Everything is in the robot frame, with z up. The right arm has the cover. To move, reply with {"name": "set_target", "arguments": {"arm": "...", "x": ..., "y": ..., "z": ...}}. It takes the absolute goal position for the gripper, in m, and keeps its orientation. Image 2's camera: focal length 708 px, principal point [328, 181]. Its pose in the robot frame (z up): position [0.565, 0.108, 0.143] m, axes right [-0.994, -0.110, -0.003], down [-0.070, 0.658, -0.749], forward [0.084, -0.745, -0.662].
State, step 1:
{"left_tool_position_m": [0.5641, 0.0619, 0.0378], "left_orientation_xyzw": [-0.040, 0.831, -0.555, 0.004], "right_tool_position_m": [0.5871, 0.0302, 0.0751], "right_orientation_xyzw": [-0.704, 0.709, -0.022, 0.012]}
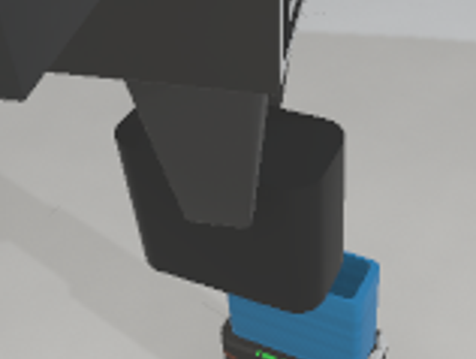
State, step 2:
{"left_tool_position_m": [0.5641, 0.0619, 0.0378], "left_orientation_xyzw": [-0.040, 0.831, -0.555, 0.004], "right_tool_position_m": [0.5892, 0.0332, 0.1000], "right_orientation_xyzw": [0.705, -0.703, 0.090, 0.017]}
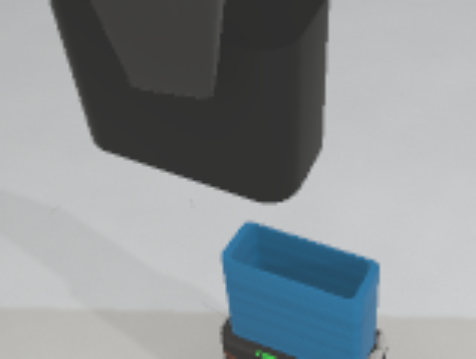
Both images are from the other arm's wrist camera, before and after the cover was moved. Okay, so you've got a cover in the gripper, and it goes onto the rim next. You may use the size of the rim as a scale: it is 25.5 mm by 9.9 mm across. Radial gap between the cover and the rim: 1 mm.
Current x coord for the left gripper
0.5641
